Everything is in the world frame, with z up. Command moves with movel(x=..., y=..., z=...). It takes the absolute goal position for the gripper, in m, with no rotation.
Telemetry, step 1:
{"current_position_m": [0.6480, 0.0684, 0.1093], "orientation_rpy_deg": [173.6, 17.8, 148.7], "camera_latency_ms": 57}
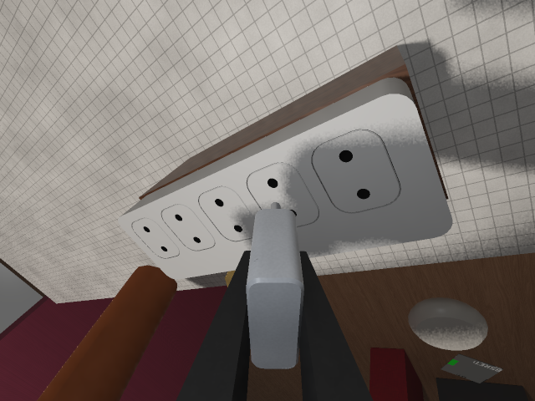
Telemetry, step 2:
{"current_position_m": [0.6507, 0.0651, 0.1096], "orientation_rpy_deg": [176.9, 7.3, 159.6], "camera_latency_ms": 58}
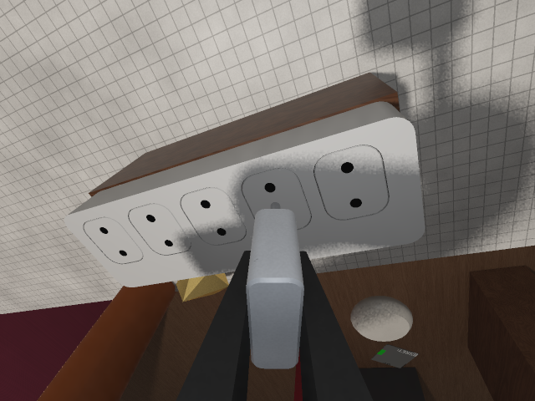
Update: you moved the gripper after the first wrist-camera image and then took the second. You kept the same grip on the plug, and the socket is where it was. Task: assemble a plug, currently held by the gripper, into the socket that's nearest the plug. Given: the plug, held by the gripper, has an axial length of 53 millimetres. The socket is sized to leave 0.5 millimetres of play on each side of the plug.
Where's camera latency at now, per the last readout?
58 ms

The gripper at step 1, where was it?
[0.6480, 0.0684, 0.1093]

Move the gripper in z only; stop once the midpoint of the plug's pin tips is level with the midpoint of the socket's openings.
movel(x=0.6507, y=0.0651, z=0.0968)
